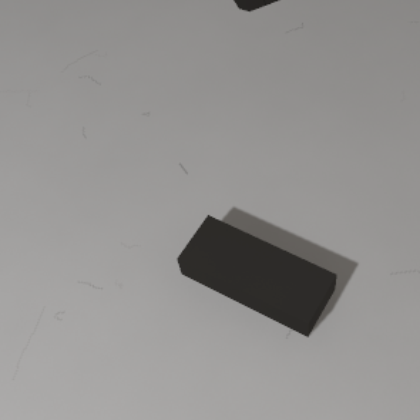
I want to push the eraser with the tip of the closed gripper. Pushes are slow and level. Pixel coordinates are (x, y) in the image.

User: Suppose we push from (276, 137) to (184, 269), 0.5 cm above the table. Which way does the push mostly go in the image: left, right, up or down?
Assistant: down

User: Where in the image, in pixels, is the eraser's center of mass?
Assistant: (256, 274)

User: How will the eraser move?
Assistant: It slides, and turns counterclockwise by about 35° (seen from above).
